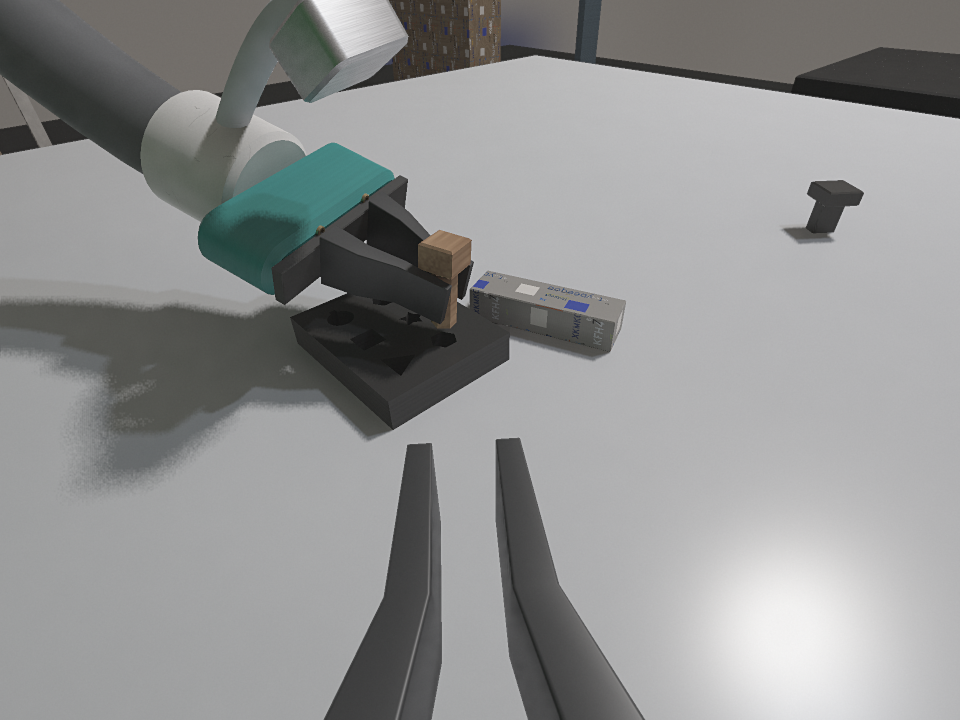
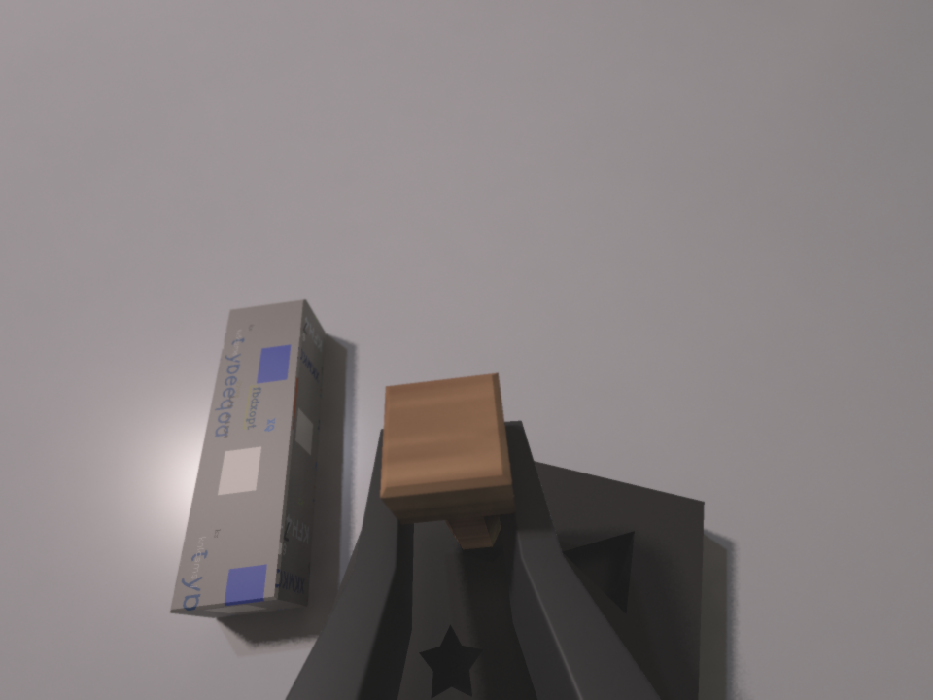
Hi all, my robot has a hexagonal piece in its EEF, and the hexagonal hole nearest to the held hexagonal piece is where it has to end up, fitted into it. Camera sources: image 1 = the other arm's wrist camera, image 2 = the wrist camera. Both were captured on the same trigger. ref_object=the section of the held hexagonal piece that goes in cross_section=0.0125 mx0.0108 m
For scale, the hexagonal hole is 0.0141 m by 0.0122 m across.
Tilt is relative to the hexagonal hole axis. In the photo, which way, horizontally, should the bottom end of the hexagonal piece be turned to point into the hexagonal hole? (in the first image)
Right
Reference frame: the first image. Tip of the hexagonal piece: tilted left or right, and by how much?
Left by 4°
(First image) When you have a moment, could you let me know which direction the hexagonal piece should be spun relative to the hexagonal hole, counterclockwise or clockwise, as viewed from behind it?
Clockwise
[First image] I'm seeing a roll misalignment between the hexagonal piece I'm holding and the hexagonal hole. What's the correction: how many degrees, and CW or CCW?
20° CW
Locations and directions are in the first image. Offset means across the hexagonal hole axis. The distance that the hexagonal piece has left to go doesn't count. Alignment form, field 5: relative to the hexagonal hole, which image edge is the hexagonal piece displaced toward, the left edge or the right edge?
Right edge
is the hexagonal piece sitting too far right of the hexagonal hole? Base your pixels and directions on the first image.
yes
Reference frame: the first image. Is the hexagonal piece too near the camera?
No
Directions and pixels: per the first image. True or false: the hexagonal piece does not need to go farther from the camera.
True
